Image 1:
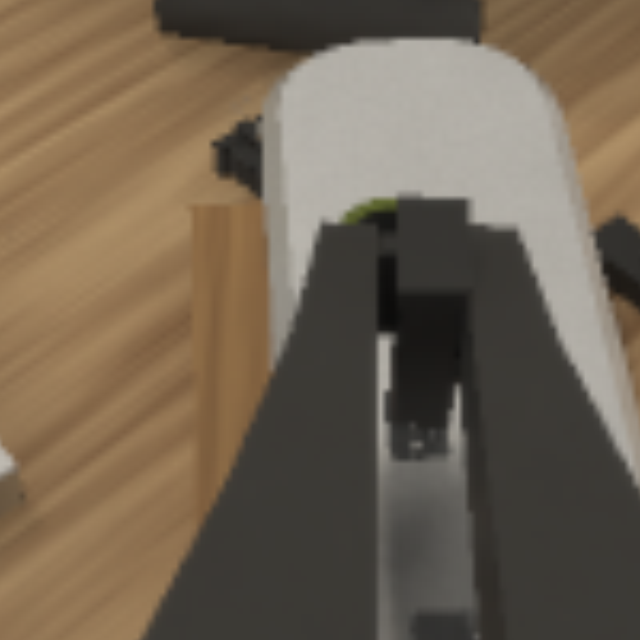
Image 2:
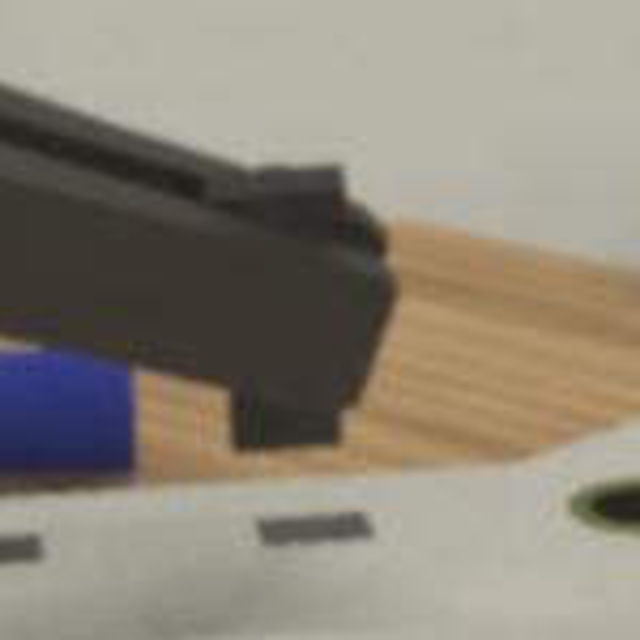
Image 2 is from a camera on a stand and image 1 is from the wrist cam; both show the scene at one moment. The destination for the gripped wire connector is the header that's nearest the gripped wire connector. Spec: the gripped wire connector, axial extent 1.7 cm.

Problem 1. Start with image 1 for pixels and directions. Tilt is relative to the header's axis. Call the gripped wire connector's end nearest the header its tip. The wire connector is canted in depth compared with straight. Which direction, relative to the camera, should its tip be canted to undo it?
Toward the camera
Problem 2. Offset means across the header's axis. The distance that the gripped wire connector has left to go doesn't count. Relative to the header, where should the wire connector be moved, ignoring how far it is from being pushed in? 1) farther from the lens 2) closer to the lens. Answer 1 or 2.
1
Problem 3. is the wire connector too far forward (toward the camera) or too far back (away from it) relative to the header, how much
too far forward, 2 mm
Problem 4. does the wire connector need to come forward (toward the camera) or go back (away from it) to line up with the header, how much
back, 2 mm
